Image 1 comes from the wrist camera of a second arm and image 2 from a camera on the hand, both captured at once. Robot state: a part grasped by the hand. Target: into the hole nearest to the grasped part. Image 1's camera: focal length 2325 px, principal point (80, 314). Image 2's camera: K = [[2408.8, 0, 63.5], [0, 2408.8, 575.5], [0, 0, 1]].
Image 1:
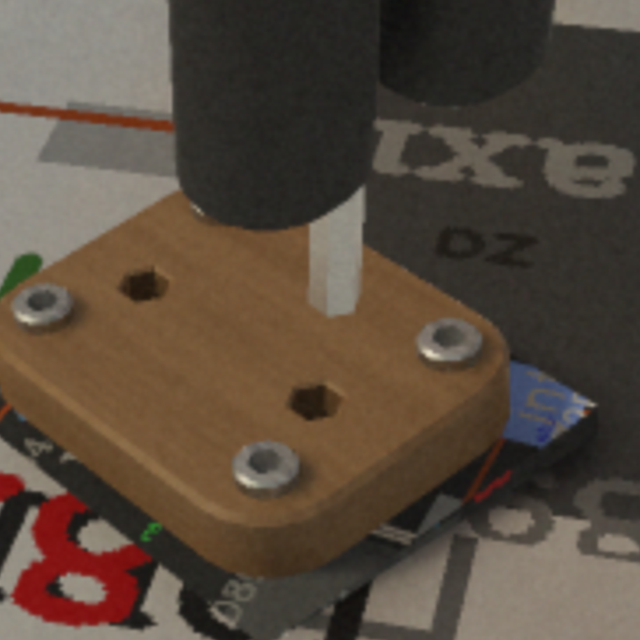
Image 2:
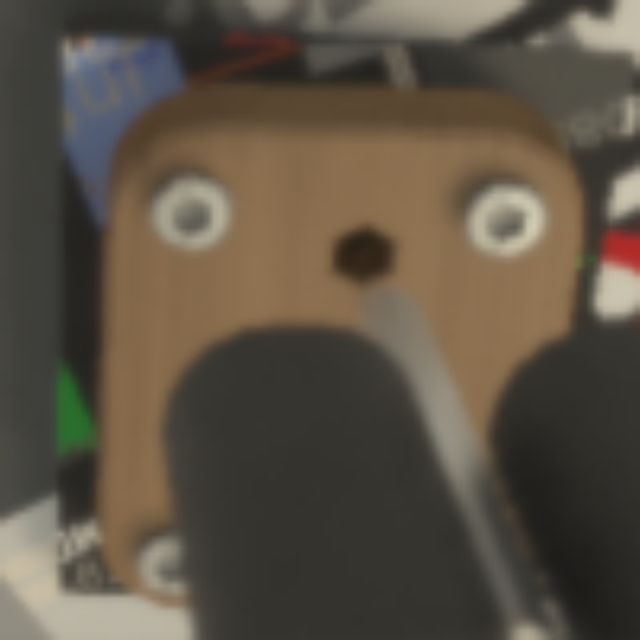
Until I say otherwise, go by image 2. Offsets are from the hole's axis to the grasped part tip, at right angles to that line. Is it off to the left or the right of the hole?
right
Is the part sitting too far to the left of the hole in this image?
No
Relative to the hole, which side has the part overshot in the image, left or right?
Right
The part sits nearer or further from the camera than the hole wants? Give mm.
Nearer, 3 mm.
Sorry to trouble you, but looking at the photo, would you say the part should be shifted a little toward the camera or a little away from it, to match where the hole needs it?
away
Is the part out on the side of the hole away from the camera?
No
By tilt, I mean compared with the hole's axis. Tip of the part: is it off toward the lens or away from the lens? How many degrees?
Away from the lens, 7°
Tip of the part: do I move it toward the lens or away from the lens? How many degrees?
Toward the lens, 7°
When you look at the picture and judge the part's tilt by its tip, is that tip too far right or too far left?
The tip is too far left.
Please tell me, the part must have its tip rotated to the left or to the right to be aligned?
To the right.
